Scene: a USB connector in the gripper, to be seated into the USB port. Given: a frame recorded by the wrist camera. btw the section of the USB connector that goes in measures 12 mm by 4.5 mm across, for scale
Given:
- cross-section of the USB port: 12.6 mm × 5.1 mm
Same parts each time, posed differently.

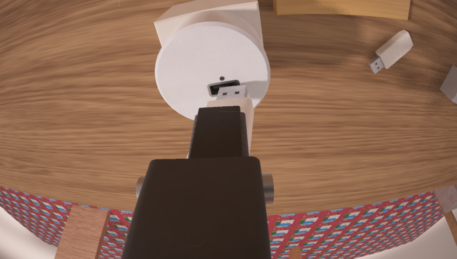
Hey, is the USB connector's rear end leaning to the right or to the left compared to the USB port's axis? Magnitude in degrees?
9° left

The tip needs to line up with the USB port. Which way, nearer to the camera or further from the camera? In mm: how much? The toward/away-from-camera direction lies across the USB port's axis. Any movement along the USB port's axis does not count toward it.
1 mm further

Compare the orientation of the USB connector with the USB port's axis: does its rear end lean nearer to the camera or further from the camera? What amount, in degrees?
3° further
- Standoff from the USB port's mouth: 3 mm

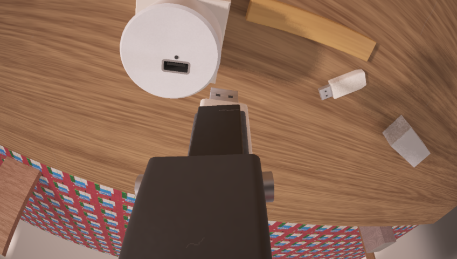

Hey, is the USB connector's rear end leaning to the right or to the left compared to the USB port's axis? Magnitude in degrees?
0°

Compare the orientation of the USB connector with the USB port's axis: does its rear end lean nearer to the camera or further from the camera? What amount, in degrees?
0°
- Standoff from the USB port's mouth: 16 mm

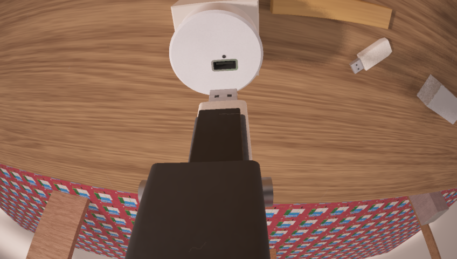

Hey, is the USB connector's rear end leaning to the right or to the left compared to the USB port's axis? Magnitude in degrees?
0°

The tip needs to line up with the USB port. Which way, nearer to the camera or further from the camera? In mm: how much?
0 mm

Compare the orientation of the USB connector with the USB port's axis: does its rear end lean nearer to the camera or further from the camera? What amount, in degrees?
0°
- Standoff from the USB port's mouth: 29 mm

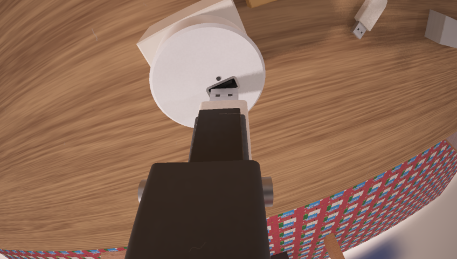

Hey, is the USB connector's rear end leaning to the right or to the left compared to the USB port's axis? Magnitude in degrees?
12° left

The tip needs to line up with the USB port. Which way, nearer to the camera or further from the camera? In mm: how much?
2 mm nearer

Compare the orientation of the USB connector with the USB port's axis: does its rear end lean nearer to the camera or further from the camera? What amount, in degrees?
2° further
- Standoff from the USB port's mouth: 1 mm

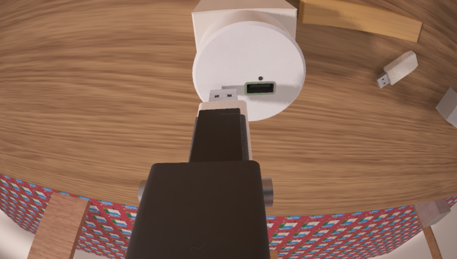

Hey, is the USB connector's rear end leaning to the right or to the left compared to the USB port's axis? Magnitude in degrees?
0°

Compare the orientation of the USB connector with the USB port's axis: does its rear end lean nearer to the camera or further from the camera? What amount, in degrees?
0°
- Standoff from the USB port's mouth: 4 mm

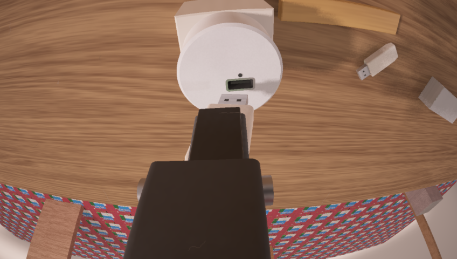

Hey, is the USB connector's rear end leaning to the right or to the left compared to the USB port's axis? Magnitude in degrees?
12° left

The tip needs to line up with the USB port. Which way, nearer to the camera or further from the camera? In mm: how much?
1 mm further

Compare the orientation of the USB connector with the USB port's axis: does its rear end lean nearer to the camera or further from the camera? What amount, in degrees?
7° nearer
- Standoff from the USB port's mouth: 12 mm

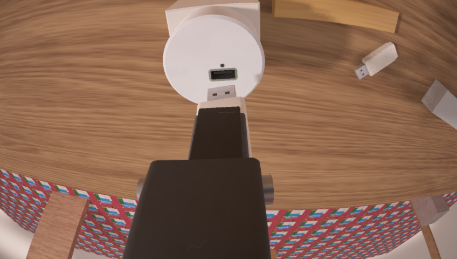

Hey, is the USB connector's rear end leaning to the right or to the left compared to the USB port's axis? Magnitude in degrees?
1° right

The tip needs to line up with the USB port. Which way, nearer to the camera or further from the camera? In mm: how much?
2 mm further

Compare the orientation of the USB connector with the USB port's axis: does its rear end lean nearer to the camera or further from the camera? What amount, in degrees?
2° further
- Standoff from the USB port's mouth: 18 mm

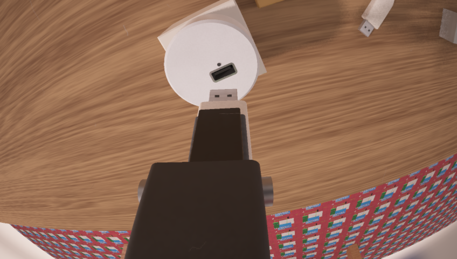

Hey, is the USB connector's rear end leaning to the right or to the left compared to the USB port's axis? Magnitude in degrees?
1° left

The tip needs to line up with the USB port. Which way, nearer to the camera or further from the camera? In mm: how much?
0 mm

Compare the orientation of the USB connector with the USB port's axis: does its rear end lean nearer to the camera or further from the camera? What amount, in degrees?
5° further
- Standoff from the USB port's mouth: 24 mm
